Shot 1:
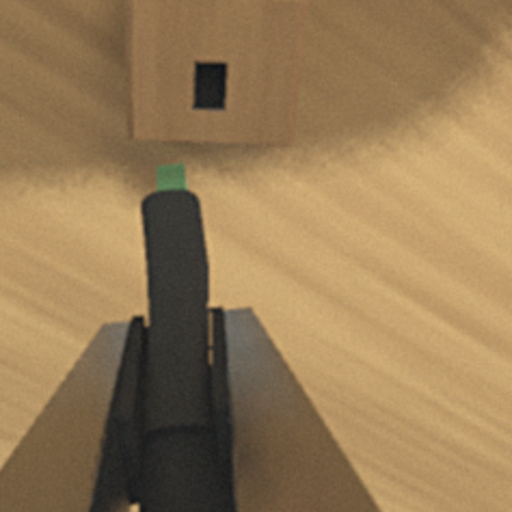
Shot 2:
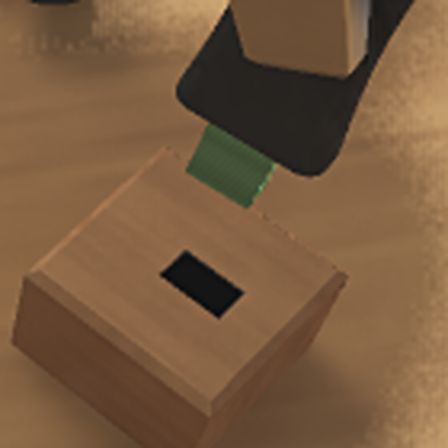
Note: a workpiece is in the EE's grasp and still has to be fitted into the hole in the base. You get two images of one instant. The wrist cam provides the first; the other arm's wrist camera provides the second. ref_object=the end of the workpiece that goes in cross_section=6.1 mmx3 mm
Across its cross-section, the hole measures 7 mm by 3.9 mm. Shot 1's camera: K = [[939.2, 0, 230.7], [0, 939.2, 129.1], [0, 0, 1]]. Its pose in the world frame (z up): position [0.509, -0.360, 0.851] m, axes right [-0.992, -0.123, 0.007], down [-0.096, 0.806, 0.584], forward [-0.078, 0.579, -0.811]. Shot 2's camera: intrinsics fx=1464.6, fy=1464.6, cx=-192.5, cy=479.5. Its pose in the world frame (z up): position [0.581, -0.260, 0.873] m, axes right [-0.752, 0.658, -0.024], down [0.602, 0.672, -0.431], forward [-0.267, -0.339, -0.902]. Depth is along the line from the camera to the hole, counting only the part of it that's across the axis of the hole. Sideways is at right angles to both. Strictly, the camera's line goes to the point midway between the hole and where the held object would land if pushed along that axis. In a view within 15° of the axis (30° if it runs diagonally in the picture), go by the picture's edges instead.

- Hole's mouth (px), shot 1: x=210, y=86
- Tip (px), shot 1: x=173, y=184
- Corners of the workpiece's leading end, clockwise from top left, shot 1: x=156, y=165, x=184, y=161, x=190, y=203, x=163, y=206
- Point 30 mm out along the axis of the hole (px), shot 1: x=206, y=252
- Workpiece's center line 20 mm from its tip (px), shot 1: x=180, y=333
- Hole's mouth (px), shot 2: x=201, y=283
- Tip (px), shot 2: x=224, y=180
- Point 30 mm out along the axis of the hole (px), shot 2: x=285, y=72
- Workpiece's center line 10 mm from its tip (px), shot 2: x=266, y=100
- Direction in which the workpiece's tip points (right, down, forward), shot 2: [-0.07, 0.44, 0.90]
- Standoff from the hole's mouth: 20 mm
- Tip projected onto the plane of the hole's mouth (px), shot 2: x=176, y=306
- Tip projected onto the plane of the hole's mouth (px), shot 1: x=180, y=84
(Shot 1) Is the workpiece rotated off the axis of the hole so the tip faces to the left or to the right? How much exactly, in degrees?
4 deg left
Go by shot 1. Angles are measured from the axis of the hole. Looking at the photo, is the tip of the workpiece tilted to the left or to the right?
To the left.
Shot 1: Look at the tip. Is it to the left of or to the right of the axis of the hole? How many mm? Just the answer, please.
4 mm left
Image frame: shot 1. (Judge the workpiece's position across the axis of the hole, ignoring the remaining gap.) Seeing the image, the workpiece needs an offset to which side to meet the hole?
The right
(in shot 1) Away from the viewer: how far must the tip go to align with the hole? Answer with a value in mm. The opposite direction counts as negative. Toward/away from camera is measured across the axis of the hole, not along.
0
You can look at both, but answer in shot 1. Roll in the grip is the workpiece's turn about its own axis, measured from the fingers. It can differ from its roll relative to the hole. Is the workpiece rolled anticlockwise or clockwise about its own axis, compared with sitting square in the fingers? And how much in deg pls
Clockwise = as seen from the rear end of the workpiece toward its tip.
0 deg
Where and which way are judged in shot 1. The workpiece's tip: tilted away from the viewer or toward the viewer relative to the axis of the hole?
Toward
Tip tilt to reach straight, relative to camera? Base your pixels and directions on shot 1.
4° away from the camera.
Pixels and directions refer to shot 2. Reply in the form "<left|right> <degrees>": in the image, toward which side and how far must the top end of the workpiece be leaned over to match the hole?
left 5
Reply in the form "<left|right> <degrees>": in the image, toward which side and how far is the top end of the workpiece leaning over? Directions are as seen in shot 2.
right 5
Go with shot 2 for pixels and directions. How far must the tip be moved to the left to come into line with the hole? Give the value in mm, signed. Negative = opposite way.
-1
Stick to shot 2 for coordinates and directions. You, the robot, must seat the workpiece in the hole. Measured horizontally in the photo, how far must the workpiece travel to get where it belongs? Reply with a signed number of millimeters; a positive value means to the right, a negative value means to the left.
+1 mm
